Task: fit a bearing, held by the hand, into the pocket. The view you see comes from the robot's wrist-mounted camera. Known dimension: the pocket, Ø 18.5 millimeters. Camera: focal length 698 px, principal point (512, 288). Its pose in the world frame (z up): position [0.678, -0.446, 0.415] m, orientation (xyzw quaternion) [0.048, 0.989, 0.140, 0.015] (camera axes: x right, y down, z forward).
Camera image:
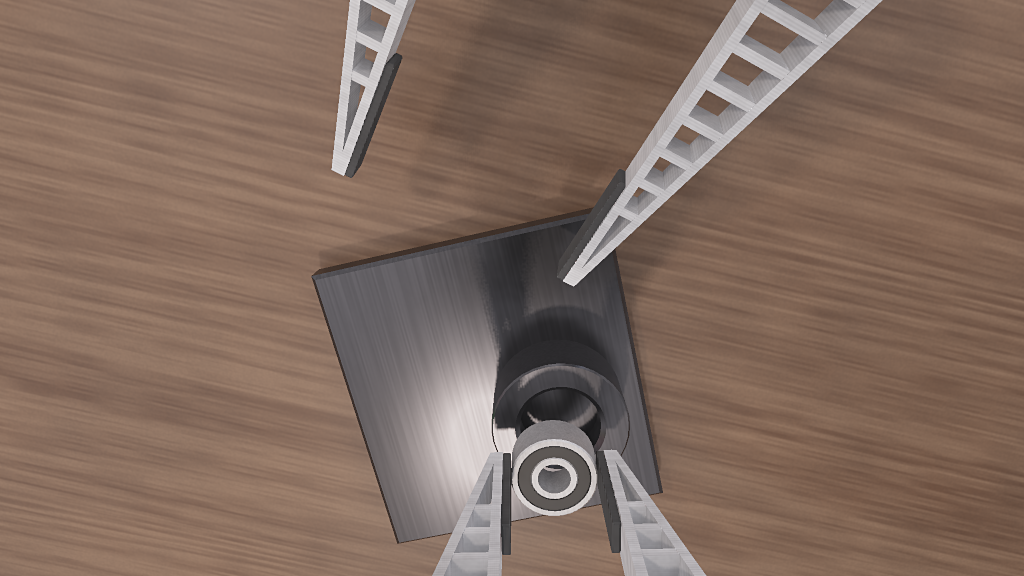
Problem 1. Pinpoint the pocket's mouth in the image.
(560, 428)

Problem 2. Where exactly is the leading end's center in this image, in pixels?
(553, 457)

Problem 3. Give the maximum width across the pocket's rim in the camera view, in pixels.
81 px

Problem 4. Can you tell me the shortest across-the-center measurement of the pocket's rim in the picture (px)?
73 px

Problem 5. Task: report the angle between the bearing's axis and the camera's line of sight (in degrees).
30°

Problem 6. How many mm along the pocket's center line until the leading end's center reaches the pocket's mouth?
7.1 mm

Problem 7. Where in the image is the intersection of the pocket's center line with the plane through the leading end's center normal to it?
(562, 444)

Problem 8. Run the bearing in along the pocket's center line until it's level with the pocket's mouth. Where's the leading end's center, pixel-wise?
(551, 441)

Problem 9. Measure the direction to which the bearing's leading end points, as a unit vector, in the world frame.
[-0.01, 0.00, -1.00]

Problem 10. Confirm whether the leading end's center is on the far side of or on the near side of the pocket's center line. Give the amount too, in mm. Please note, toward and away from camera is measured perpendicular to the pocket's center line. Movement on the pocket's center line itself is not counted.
far side, 3.0 mm

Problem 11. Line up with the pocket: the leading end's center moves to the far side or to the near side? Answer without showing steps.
near side

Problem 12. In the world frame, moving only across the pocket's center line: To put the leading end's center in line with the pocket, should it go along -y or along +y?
-y

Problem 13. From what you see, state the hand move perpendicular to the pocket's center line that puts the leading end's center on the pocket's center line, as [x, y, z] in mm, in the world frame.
[-2.2, -3.0, 0.0]
